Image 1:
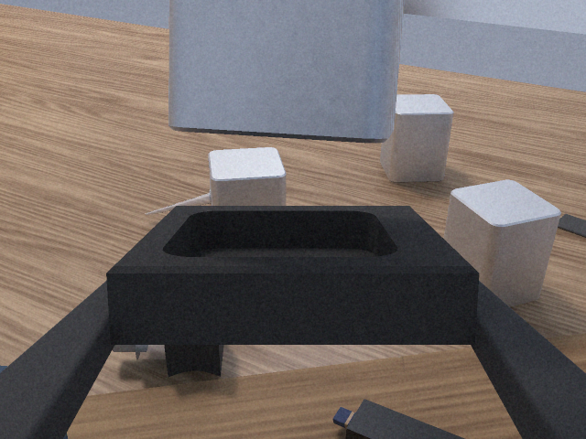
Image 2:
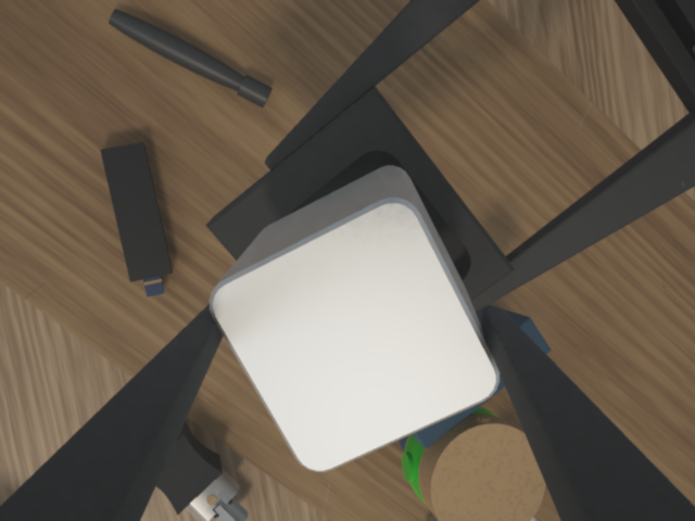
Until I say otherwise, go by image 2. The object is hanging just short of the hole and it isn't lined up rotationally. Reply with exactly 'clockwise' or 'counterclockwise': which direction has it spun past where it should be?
clockwise
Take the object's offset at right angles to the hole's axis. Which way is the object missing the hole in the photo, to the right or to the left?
It's missing it to the left.
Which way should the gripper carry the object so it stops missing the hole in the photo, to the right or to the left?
It should carry it to the right.
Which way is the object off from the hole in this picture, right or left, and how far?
Left, 2 mm
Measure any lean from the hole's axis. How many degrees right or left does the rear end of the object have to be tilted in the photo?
1.6° right.
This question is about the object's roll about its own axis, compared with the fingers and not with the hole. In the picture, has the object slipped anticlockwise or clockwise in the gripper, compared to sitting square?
anticlockwise
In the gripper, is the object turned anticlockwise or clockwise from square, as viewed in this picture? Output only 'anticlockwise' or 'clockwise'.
anticlockwise
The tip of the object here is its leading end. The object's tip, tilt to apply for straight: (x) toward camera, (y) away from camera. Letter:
x
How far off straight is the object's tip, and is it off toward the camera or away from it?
2.3°, away from the camera
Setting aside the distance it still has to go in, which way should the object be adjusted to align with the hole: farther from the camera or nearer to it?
Farther
